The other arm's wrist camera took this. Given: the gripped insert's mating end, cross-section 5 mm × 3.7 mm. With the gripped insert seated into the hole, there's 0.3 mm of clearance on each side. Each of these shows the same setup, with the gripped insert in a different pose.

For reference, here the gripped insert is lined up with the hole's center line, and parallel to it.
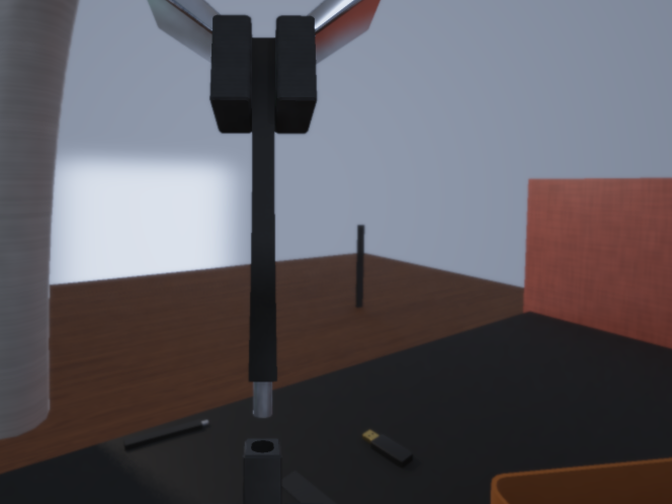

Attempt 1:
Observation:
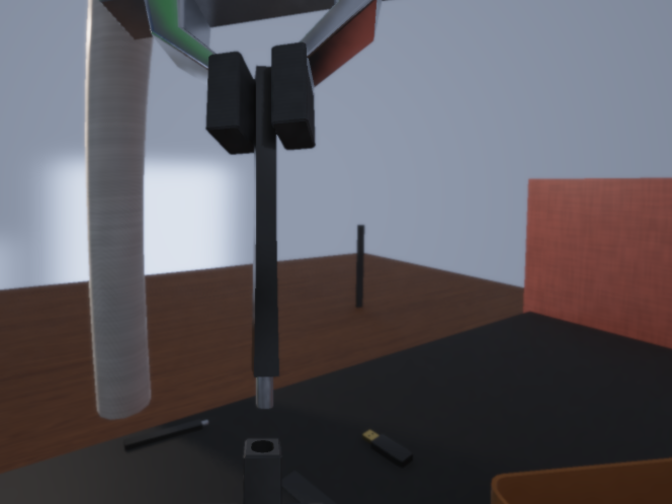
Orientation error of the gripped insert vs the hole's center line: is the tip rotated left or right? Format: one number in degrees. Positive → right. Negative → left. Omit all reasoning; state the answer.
0
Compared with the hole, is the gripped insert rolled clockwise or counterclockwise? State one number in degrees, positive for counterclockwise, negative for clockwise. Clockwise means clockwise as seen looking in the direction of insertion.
5
